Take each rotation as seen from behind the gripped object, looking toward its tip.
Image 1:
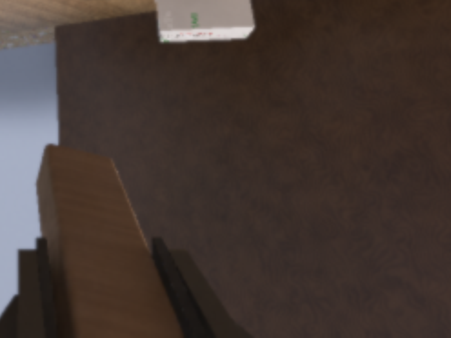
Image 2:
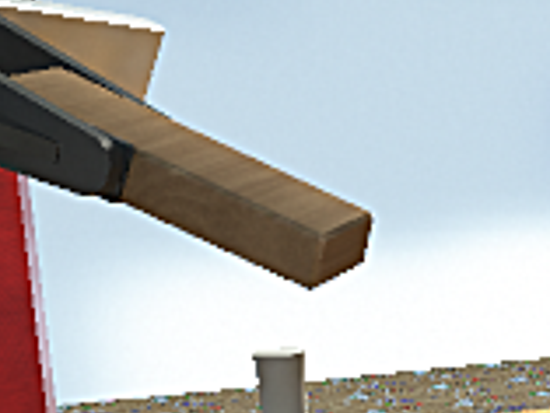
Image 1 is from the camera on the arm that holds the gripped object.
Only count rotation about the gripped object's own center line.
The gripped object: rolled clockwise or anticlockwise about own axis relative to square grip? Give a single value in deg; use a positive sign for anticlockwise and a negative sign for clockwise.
-14
